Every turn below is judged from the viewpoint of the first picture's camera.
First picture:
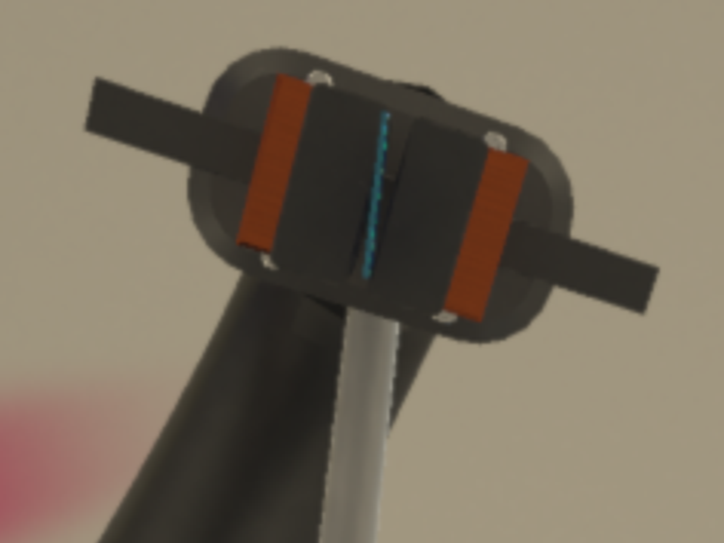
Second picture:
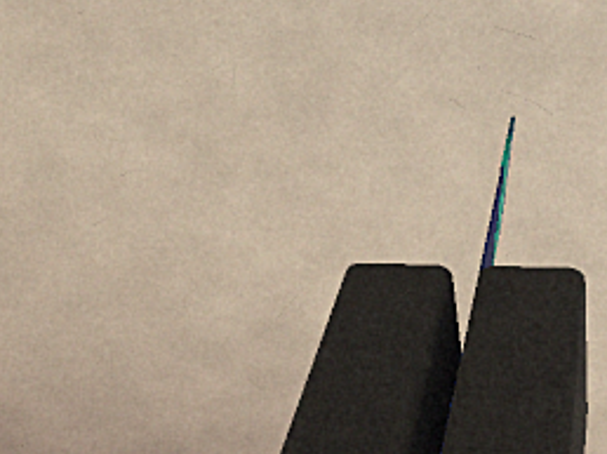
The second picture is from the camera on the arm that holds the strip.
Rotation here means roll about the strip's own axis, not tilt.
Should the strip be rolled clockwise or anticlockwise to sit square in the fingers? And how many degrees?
Clockwise, 8°
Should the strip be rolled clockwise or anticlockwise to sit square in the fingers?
Clockwise
